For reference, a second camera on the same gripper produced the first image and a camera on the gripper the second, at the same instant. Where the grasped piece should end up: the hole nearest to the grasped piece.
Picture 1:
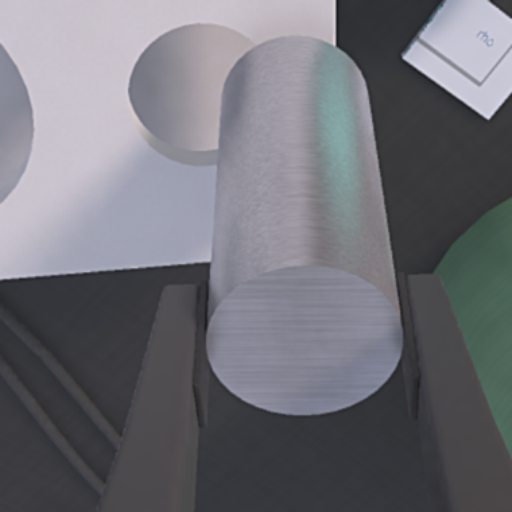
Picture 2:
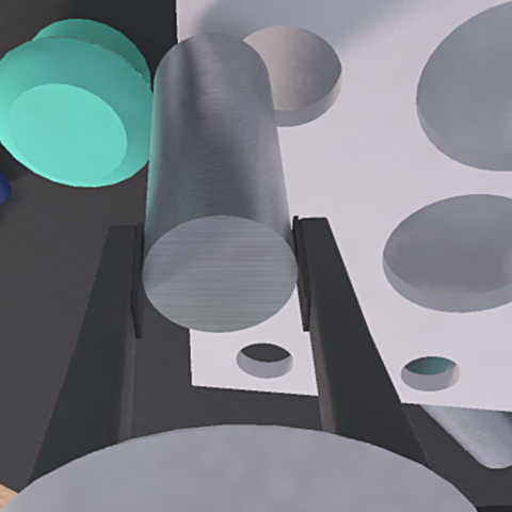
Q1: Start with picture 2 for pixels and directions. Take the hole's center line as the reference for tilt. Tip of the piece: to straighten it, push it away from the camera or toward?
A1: Toward
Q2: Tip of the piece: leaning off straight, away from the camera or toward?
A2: Away
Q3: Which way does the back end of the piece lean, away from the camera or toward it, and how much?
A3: Toward the camera, 6 degrees.
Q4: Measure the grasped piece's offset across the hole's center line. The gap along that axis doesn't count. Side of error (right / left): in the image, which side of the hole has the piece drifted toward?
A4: Left
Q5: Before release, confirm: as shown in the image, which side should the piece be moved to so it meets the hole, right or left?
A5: Right
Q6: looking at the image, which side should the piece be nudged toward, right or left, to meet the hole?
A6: right
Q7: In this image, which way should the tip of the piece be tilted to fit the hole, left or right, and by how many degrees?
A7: Right, 7 degrees
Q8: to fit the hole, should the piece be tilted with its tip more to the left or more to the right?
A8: right
